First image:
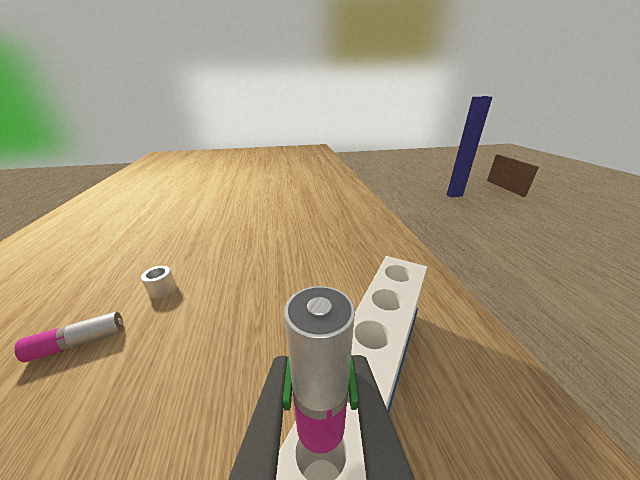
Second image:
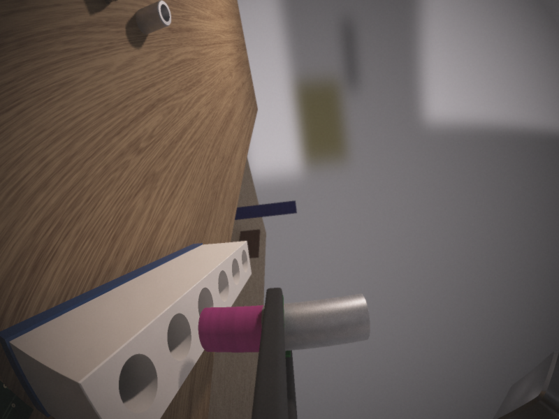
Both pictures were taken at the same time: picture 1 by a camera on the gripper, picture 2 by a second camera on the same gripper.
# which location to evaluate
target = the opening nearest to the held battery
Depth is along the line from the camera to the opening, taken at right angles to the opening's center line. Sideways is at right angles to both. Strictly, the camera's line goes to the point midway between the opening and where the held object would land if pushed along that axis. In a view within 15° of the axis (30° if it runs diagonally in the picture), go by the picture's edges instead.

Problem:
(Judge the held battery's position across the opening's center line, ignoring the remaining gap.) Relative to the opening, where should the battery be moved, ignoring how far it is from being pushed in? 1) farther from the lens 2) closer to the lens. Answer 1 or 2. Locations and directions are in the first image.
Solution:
2
